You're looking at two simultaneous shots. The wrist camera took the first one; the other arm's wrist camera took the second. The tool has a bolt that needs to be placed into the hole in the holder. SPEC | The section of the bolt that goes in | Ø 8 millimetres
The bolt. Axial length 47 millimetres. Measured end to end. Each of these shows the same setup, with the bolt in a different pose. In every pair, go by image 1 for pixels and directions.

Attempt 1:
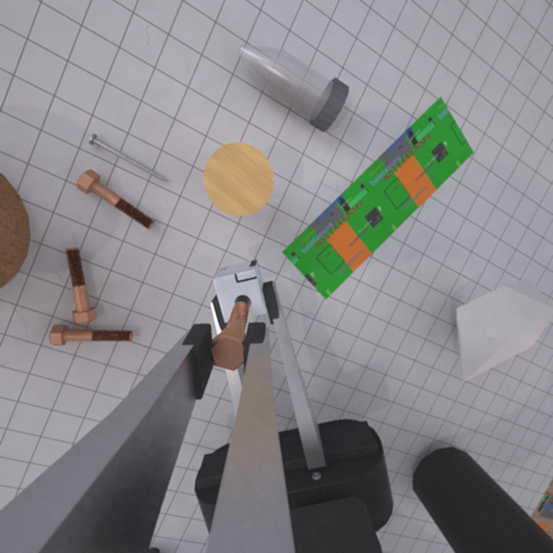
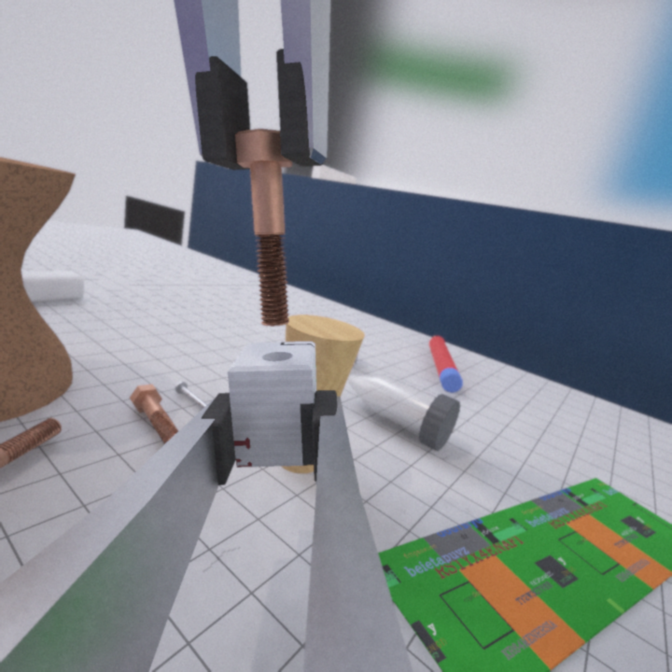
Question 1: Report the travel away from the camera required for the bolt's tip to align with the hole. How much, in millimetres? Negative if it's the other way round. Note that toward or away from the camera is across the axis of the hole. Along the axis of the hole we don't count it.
0.0
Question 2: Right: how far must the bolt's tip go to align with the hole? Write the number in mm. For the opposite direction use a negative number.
0.0
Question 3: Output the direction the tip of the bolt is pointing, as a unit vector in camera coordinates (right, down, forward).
[-0.01, -0.23, 0.97]

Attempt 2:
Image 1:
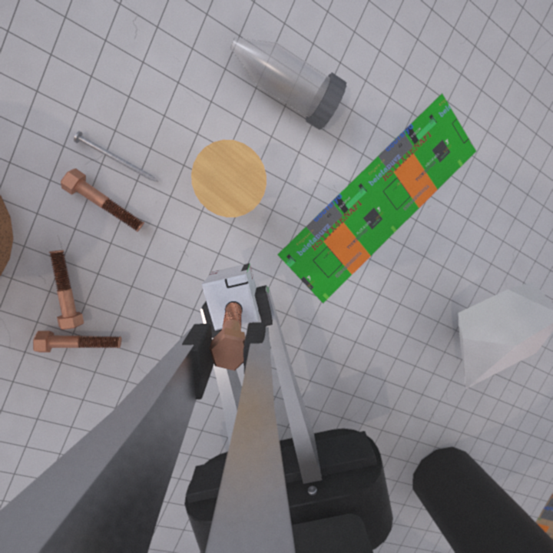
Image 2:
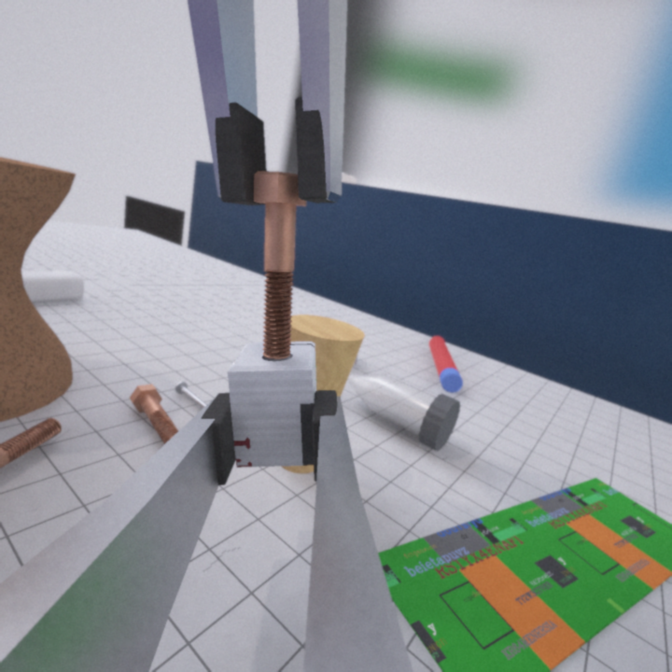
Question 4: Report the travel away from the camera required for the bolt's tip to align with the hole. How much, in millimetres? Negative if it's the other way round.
-0.1
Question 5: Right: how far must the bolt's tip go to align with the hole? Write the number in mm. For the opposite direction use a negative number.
0.1
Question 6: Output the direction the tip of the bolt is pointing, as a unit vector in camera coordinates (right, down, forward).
[-0.10, -0.22, 0.97]

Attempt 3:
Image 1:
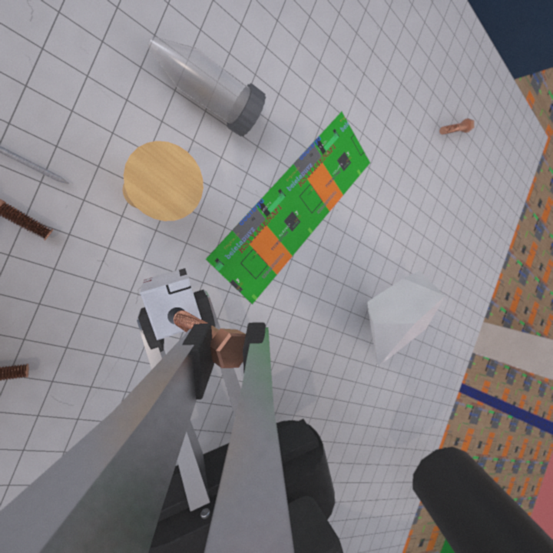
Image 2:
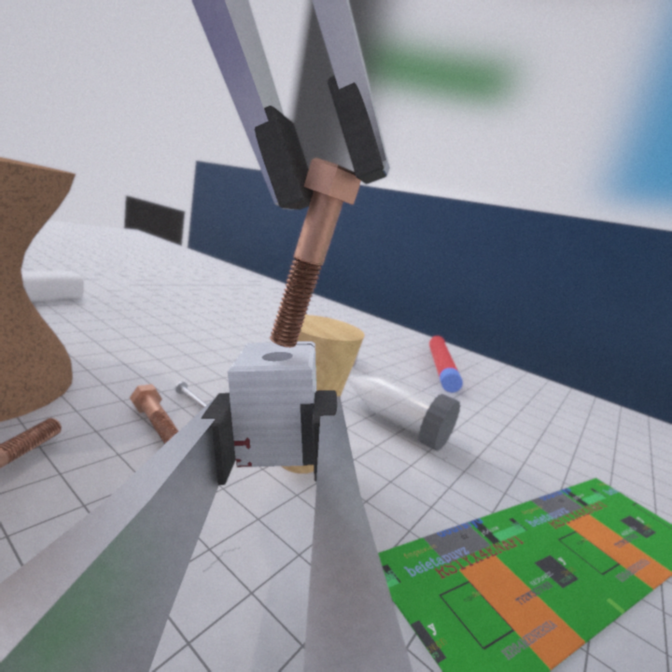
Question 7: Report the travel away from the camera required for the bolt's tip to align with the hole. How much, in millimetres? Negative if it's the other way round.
-0.1
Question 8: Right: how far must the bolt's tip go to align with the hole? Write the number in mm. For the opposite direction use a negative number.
-1.8
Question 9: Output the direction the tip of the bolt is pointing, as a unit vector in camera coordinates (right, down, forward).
[-0.62, -0.14, 0.77]
